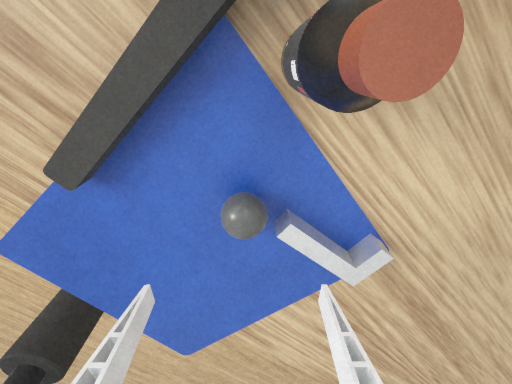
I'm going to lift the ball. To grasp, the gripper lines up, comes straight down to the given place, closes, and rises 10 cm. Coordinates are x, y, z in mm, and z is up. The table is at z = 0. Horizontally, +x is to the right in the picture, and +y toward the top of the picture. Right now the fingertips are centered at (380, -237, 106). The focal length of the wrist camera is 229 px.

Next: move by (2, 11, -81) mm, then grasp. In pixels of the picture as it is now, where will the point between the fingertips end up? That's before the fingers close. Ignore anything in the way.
(244, 205)

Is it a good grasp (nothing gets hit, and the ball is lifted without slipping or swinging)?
Yes.

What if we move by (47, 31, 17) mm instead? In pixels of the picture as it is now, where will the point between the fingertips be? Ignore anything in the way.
(331, 279)

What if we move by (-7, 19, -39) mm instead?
(228, 227)
